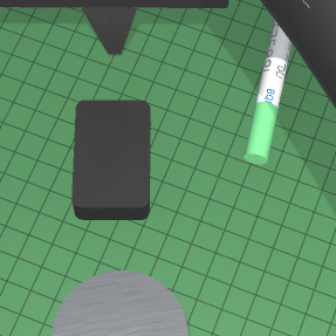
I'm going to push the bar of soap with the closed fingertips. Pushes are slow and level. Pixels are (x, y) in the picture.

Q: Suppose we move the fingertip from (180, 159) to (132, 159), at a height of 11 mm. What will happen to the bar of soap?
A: It slides along with almost no turn.
